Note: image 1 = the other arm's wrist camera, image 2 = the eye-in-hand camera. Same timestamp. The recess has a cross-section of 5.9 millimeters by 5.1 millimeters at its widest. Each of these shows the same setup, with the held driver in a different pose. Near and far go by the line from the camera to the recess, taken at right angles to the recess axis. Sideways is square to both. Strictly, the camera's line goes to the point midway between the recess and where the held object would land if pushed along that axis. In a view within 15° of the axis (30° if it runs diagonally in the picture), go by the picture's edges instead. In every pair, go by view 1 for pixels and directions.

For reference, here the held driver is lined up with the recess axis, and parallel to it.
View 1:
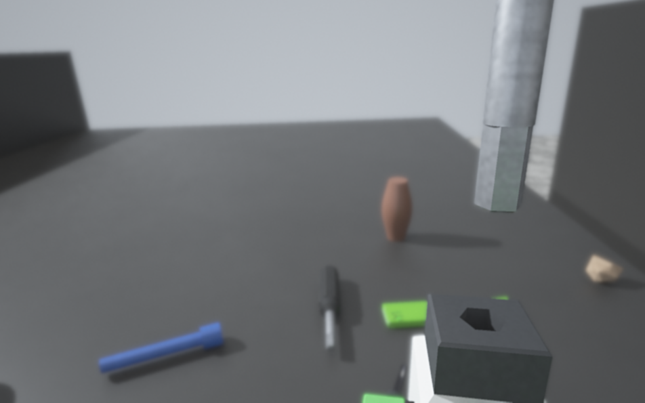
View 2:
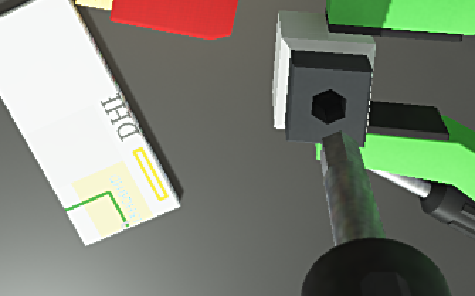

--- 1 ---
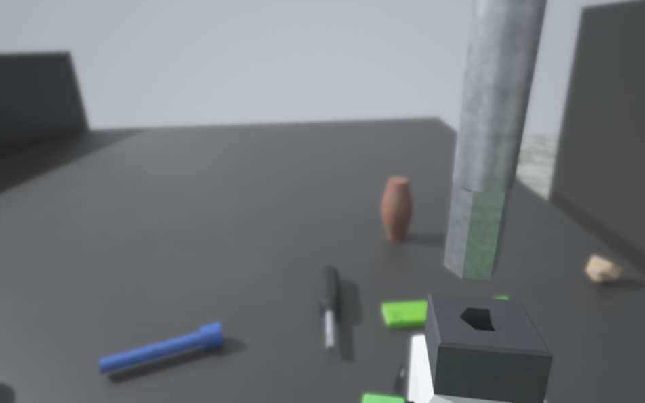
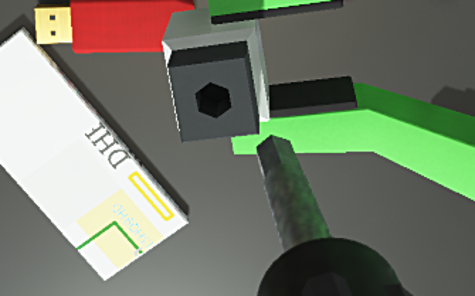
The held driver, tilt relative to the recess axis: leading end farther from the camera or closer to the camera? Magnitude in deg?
7° farther
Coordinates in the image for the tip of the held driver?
[470, 268]
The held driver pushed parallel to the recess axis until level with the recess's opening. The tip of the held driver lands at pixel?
[459, 357]

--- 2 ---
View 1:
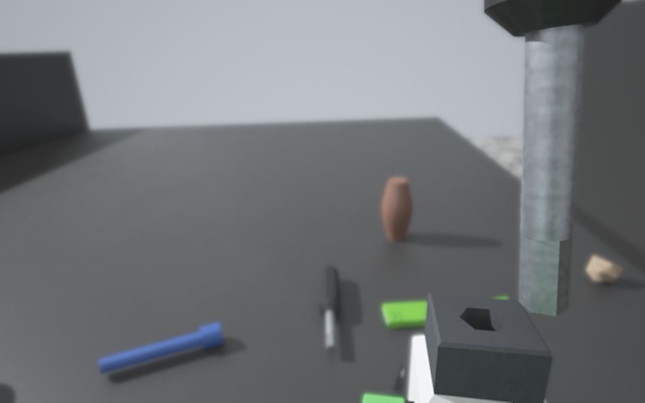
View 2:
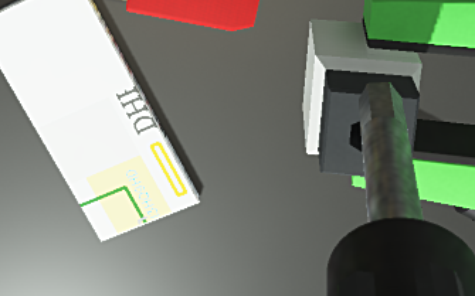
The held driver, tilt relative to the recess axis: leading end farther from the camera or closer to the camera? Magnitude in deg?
1° closer
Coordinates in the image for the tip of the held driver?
[542, 307]
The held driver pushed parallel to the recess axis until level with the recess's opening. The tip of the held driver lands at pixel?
[539, 325]

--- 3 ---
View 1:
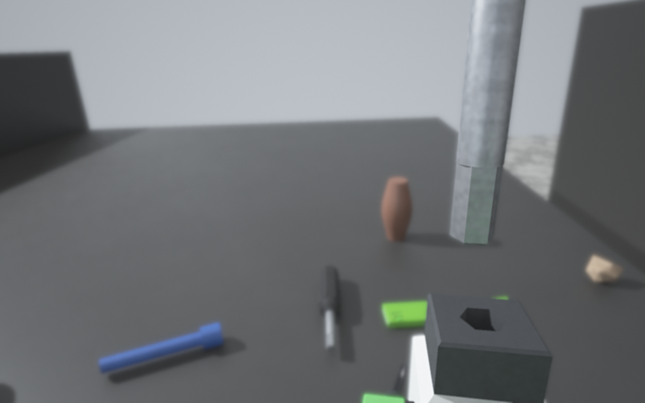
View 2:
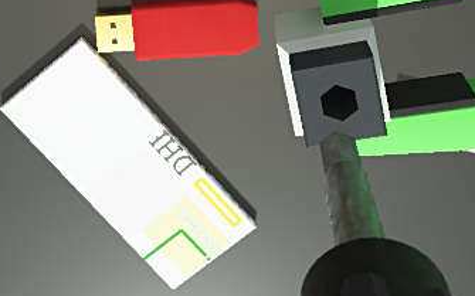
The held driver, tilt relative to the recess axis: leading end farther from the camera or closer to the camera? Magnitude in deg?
0°
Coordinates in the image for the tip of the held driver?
[471, 238]
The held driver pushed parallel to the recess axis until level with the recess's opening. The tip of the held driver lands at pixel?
[462, 311]

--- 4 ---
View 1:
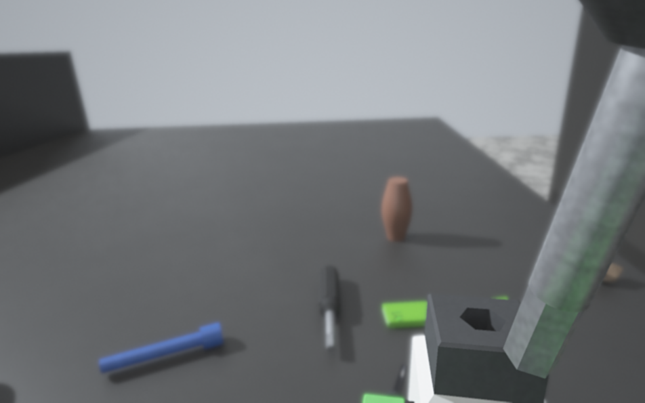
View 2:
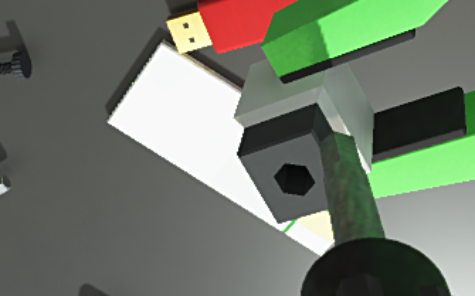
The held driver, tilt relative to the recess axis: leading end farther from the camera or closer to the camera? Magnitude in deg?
10° farther
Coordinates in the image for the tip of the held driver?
[528, 358]
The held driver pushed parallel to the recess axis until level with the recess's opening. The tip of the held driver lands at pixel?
[527, 363]
